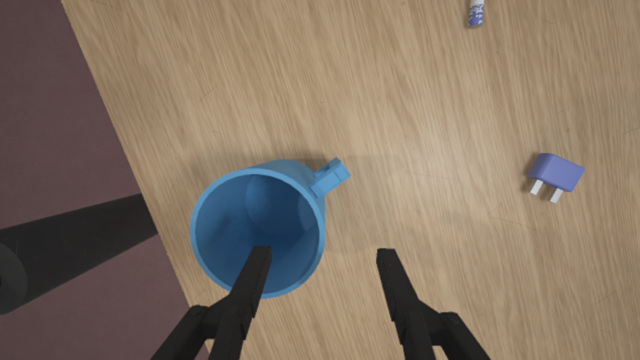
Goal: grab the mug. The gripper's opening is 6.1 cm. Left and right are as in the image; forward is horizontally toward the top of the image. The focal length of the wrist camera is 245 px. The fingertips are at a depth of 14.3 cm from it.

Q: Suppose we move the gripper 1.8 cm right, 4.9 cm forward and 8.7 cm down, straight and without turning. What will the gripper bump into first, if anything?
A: The mug

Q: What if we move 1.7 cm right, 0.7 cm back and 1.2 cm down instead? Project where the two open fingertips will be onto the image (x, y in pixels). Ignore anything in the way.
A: (303, 254) and (399, 256)

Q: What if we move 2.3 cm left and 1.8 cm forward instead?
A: (231, 222) and (336, 224)

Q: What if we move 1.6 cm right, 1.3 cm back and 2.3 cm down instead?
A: (302, 256) and (392, 258)

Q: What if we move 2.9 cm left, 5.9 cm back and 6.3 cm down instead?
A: (256, 284) and (326, 286)
